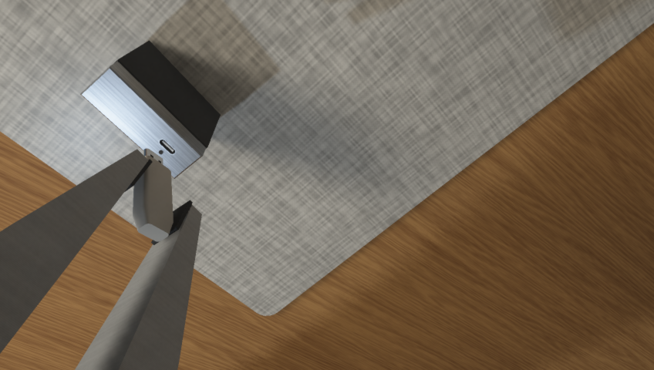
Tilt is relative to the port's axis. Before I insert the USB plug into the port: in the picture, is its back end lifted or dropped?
Dropped

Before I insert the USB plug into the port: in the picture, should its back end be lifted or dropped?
Lifted

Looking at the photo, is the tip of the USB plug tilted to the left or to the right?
To the left.

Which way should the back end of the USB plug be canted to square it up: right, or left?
It should be canted left.

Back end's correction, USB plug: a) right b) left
b

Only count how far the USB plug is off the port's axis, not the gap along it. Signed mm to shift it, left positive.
6.9 mm

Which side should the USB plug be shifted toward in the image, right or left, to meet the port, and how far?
Left, 6.9 mm

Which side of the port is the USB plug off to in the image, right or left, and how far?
Right, 6.9 mm

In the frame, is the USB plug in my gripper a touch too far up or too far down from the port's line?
up
